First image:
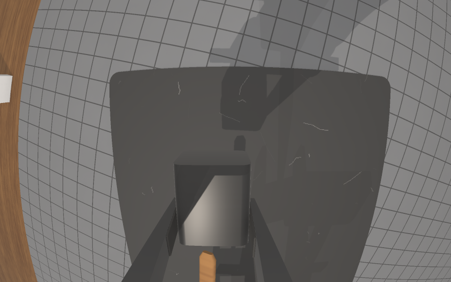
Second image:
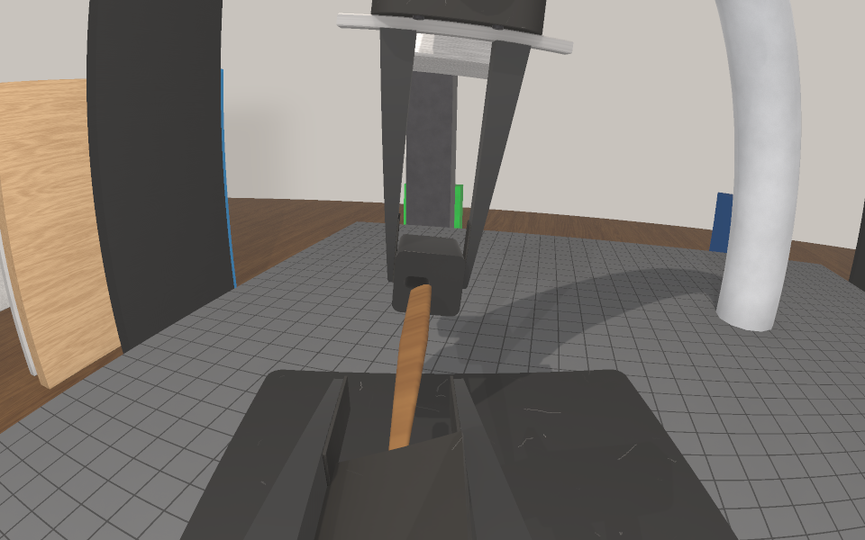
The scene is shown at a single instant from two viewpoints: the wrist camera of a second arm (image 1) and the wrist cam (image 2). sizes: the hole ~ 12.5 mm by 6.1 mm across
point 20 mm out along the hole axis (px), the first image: x=205, y=260
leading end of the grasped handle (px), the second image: x=421, y=287
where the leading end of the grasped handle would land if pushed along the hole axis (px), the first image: x=207, y=232
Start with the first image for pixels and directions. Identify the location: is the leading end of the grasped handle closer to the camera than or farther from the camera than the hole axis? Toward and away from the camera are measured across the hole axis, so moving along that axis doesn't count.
closer
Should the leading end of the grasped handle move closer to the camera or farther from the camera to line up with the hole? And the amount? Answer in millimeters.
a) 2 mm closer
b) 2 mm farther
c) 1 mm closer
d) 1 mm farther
b
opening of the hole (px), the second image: x=416, y=282
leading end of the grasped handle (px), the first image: x=207, y=252
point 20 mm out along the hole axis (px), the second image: x=416, y=296
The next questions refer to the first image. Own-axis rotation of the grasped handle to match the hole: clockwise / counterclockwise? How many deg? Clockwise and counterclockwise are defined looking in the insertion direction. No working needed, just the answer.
clockwise, 26.1 degrees
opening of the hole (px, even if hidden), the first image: x=203, y=230
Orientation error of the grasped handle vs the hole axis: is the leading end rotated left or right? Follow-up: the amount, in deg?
right, 2.9 degrees
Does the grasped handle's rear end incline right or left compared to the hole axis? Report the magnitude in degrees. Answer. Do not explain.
left, 2.9 degrees
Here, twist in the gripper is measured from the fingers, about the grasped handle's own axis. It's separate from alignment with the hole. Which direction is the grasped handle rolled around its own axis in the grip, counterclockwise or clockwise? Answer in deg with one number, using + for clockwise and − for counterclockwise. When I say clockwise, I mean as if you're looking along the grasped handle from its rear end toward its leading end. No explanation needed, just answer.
-20.3
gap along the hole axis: 13 mm
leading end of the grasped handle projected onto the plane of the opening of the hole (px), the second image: x=421, y=279
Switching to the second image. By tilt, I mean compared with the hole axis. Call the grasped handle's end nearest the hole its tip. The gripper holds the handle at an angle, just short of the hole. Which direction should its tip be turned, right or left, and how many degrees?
Left, 2.8 degrees
